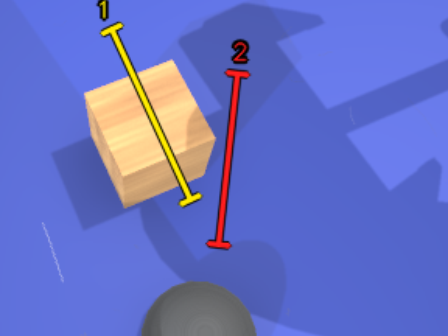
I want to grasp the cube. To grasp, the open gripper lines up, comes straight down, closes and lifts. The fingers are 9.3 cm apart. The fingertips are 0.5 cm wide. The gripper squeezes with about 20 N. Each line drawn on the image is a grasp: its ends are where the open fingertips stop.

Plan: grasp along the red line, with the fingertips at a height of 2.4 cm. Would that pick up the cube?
No
